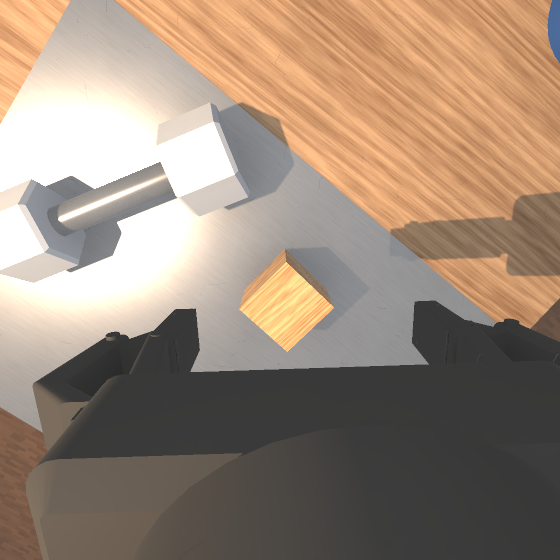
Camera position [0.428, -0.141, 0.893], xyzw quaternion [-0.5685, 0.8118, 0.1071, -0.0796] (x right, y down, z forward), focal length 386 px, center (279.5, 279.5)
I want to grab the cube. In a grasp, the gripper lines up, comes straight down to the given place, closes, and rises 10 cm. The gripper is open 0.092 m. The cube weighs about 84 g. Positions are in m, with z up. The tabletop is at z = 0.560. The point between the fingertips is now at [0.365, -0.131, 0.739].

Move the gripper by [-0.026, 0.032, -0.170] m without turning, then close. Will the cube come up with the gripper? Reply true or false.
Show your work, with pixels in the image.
Open fingertips: [213, 292] and [318, 288]
Their height above the table: 0.010 m
Way in: a finger hits the cube at [325, 299].
Answer: false

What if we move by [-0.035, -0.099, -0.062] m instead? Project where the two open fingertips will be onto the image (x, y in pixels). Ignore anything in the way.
[399, 286] and [557, 281]

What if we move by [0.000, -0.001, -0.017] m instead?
[206, 315] and [402, 308]
